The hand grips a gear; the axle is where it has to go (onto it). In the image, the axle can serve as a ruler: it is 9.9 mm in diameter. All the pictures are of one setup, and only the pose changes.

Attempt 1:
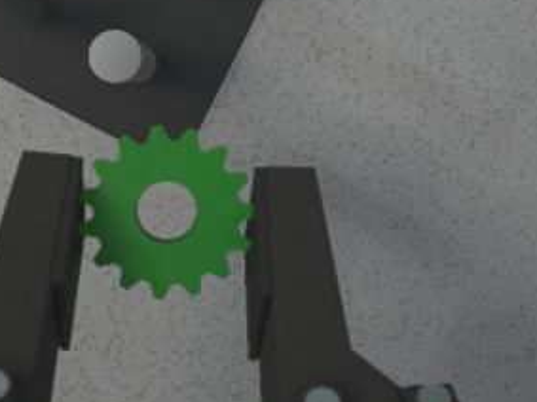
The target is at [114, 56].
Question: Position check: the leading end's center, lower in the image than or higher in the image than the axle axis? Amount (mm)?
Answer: Lower, 28.4 mm
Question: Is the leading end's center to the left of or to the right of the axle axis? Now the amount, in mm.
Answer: Right, 9.9 mm

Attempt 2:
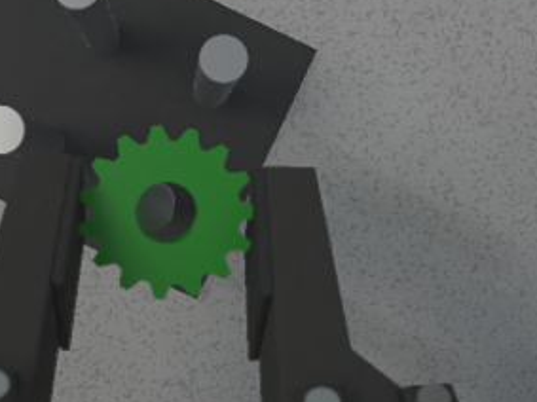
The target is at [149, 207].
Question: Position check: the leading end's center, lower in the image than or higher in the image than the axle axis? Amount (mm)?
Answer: Higher, 0.1 mm
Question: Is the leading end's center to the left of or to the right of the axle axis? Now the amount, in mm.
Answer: Right, 3.6 mm

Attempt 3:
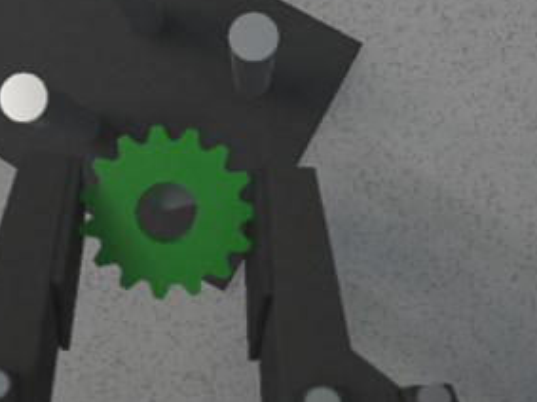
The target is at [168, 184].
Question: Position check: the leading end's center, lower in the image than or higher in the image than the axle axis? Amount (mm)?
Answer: Lower, 4.8 mm
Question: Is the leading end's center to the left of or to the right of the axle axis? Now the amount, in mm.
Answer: Right, 0.7 mm

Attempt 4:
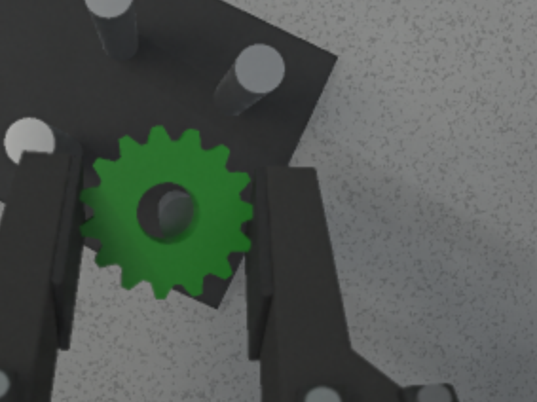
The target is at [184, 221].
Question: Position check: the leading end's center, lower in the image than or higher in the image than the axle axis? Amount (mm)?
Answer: Higher, 2.8 mm
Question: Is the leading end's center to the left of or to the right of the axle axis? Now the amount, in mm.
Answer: Left, 4.0 mm

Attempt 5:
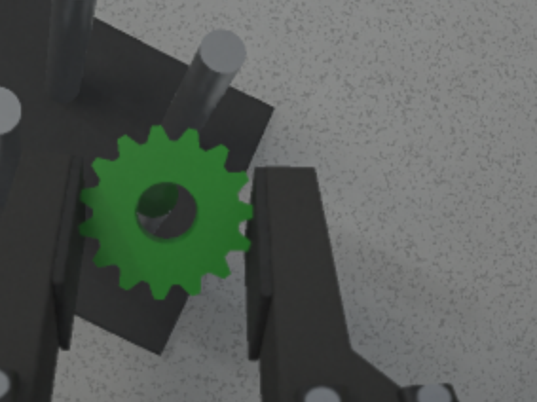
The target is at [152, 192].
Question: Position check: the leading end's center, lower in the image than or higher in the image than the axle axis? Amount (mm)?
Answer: Lower, 4.6 mm
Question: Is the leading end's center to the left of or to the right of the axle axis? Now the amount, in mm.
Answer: Right, 1.9 mm

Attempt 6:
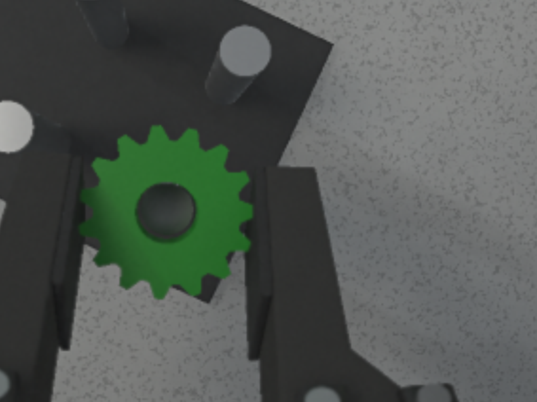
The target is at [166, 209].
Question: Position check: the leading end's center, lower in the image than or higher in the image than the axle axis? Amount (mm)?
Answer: 0.0 mm
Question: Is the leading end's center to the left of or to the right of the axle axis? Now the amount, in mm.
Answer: 0.0 mm

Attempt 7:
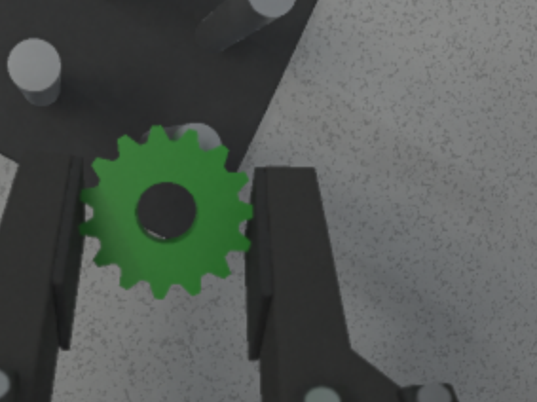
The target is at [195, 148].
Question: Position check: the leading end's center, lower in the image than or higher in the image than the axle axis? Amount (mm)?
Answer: Lower, 11.4 mm
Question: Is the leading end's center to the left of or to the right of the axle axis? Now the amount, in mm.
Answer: Left, 5.8 mm

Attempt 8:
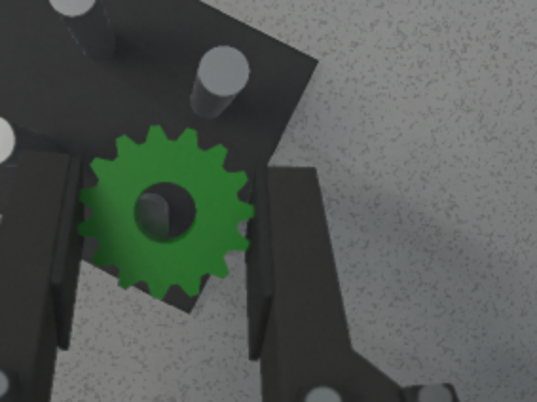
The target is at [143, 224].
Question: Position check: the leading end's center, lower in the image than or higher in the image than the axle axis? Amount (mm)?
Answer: Higher, 3.2 mm
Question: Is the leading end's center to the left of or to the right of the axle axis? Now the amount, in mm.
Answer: Right, 4.4 mm
